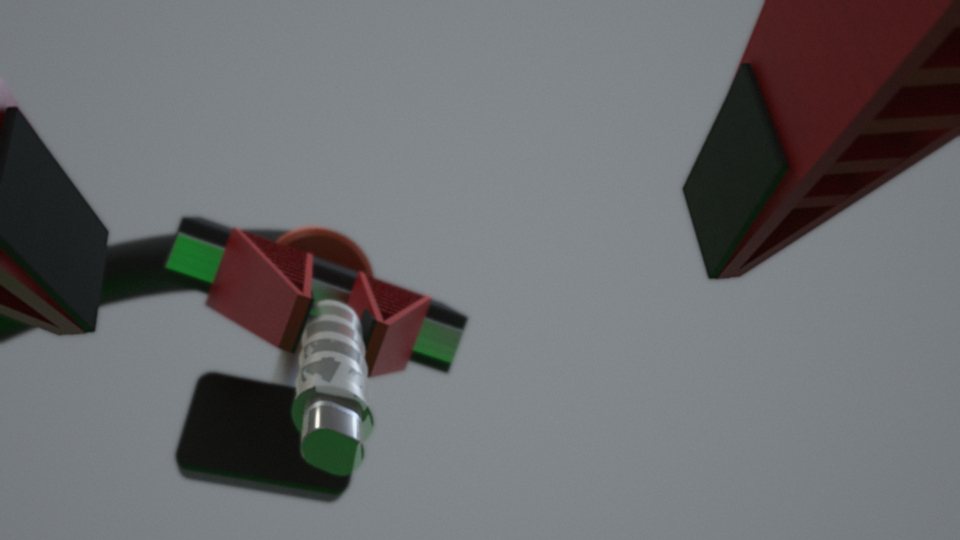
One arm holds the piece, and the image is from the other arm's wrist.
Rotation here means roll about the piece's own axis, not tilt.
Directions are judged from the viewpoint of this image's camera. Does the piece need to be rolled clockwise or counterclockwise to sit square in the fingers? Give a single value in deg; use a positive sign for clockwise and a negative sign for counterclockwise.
-7
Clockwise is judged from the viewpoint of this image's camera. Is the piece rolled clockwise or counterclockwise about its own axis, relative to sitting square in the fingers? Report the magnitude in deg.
Clockwise, 7°
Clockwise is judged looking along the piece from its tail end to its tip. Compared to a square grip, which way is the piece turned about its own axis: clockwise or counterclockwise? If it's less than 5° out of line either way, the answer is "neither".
Counterclockwise
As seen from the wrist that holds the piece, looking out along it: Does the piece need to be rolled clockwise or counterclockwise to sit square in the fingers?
Clockwise
